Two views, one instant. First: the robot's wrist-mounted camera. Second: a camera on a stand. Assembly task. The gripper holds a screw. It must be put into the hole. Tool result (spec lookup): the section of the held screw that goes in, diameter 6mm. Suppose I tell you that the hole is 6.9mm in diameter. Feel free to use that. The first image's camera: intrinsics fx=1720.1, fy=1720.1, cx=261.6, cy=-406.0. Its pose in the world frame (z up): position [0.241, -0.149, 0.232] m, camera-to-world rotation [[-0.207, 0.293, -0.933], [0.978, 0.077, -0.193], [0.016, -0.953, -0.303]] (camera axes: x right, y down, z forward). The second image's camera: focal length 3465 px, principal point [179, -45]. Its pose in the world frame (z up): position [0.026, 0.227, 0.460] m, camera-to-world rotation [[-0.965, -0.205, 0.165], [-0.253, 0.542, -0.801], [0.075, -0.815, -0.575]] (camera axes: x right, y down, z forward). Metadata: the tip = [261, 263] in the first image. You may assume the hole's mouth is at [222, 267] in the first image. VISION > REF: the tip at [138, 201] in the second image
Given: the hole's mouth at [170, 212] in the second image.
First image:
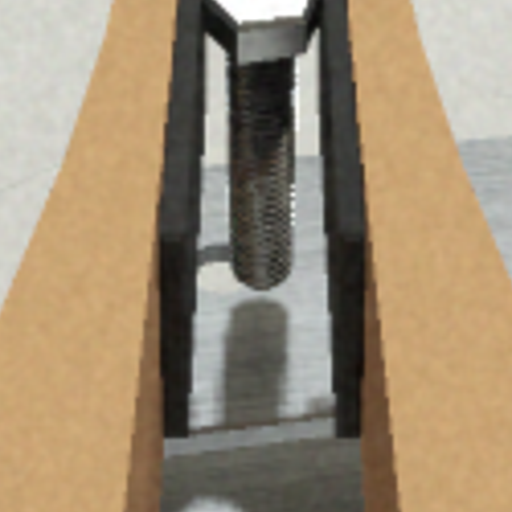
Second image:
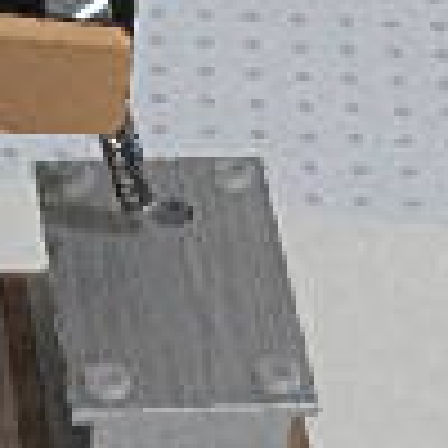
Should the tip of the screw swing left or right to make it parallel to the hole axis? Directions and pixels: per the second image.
left
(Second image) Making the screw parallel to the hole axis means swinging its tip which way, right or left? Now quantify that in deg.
18° left
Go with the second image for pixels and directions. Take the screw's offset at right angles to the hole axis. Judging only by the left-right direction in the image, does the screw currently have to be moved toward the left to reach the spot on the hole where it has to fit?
No
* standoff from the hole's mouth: 4.5 mm
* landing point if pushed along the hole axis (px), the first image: [260, 304]
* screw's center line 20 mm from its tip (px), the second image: [105, 98]
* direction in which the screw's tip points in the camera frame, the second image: [0.24, 0.81, 0.54]
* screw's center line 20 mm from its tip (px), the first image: [261, 126]
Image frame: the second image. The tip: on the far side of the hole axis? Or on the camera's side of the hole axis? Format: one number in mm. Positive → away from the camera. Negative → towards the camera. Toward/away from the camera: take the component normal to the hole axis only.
-3.7
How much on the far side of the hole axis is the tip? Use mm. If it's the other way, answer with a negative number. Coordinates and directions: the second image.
-3.7
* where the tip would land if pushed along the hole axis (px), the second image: [136, 224]
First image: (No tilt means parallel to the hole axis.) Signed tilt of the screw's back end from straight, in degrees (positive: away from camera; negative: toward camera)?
-18°
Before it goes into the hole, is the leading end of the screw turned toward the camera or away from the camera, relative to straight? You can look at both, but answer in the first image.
away
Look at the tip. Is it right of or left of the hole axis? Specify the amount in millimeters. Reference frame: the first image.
3.6 mm right
